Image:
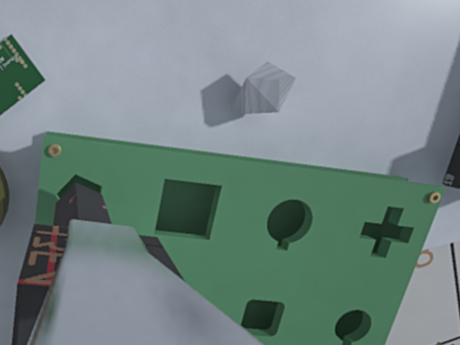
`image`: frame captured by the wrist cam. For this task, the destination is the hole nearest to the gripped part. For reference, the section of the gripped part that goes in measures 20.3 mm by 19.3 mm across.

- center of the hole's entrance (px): (80, 198)
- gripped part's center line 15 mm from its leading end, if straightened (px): (81, 216)
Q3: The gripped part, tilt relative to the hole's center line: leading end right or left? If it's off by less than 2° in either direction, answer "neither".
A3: neither
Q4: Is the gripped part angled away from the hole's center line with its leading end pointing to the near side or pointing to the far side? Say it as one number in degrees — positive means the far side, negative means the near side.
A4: 0.0
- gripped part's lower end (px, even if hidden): (80, 205)
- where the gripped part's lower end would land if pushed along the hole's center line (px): (79, 198)
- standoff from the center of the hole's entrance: 10.3 mm
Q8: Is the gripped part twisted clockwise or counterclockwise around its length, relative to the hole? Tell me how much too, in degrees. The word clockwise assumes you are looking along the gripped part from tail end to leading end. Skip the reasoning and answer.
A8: 0.0°
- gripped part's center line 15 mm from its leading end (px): (81, 216)
